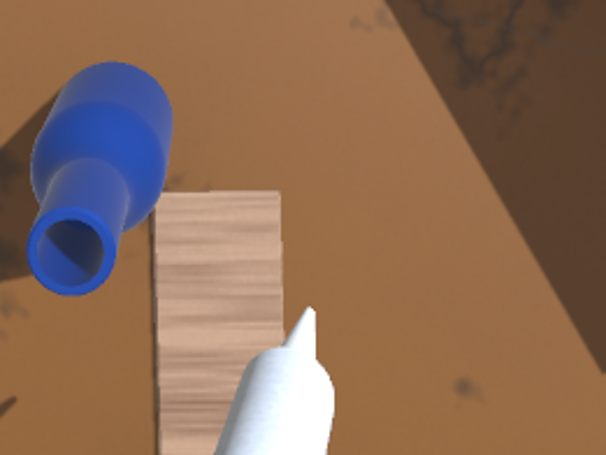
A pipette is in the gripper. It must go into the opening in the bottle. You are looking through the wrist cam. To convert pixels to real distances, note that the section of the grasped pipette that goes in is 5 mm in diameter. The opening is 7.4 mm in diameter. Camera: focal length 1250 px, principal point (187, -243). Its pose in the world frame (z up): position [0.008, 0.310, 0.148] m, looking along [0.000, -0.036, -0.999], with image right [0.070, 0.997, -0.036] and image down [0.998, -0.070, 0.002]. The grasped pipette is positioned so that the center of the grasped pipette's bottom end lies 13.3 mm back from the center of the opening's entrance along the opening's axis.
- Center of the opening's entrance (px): (70, 252)
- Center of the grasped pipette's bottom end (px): (309, 312)
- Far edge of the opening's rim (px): (67, 286)
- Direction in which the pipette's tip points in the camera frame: [0.21, 0.02, 0.98]
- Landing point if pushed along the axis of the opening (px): (301, 258)
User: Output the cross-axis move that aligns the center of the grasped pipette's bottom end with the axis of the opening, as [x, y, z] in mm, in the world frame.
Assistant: [-2.0, -25.1, 0.0]
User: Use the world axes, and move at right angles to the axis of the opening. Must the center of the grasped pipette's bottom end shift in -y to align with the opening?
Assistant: Yes
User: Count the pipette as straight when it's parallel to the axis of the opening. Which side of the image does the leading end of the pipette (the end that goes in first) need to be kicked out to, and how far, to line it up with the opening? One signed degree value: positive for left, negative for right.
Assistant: 10.1°
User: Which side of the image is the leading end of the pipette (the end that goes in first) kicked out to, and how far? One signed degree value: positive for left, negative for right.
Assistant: -10.1°
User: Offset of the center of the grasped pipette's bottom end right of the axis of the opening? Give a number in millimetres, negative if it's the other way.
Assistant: 25
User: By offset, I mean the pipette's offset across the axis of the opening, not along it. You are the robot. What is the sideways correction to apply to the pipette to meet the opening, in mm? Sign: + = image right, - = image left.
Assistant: -25 mm
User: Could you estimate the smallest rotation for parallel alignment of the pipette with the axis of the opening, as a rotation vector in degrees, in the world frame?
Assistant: [-10, 2, 0]
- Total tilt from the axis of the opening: 10.1 deg
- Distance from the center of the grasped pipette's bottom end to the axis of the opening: 25 mm
